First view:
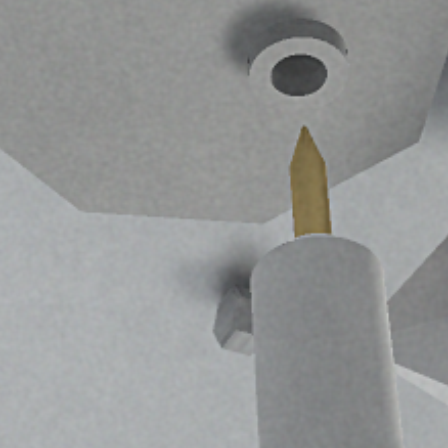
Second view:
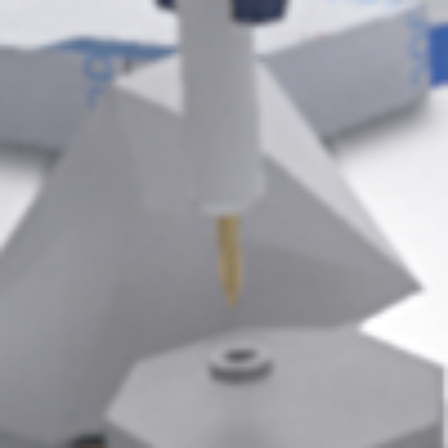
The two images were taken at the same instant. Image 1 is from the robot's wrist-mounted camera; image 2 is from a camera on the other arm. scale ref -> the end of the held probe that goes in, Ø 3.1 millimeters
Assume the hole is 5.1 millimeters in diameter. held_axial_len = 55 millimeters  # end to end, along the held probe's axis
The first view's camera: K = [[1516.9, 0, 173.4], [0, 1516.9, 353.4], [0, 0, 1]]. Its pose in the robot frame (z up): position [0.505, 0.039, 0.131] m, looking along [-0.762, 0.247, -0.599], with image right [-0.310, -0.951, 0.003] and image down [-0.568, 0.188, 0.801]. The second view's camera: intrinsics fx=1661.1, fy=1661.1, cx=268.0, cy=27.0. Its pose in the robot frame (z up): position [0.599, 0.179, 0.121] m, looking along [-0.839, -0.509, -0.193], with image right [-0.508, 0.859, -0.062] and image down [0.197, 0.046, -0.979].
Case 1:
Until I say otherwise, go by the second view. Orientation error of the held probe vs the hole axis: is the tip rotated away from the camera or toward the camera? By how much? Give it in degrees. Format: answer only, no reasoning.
1° toward
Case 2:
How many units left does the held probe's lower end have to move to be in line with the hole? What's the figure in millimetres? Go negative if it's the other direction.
0
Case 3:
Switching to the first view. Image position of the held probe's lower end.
[304, 127]
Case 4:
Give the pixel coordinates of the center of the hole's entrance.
[298, 75]
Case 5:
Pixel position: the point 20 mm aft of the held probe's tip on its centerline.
[319, 310]
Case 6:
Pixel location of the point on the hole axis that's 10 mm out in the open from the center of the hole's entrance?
[305, 156]
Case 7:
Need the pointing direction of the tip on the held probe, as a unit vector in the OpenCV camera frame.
[-0.01, -0.81, 0.59]
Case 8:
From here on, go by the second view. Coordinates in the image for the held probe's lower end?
[233, 308]
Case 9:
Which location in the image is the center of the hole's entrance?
[240, 355]
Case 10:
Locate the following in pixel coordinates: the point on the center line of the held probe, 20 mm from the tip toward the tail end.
[224, 171]
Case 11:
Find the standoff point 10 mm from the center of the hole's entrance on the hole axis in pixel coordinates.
[235, 288]
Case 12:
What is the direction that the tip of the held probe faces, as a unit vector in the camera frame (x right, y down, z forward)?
[0.06, 0.98, 0.18]
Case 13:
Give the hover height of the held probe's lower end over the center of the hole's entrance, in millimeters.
7
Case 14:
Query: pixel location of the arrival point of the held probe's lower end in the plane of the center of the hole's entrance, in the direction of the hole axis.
[236, 356]
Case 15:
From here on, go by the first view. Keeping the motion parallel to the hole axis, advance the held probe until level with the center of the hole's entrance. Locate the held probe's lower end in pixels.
[299, 70]
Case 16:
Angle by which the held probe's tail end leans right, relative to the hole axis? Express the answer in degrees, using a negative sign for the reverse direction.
0
